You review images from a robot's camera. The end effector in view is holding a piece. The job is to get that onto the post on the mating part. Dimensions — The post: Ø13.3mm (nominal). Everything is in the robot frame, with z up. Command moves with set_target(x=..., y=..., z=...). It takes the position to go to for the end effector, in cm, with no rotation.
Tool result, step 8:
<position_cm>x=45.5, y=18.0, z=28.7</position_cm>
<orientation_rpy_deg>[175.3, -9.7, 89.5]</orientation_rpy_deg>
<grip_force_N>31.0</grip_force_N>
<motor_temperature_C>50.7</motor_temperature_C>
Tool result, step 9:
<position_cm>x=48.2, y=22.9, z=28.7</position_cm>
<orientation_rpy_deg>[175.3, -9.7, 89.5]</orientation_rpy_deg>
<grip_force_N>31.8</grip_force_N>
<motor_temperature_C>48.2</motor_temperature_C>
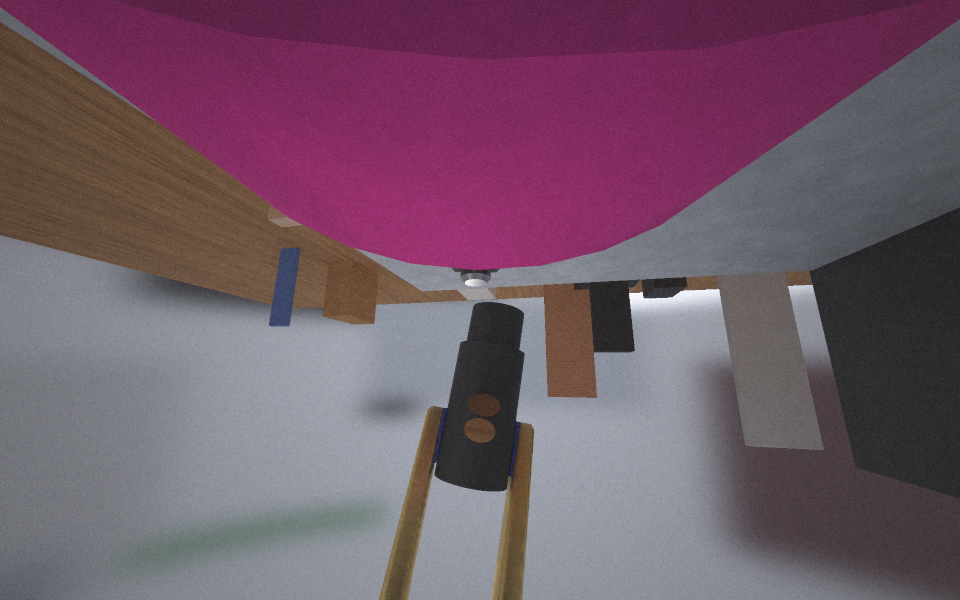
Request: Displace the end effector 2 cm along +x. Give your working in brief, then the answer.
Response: Now at x=48.2, y=22.9, z=28.7
Move by x=2.0, y=0.0, z=0.0
x: 48.2 + 2.0 = 50.2
y: 22.9 + 0.0 = 22.9
z: 28.7 + 0.0 = 28.7
Answer: set_target(x=50.2, y=22.9, z=28.7)
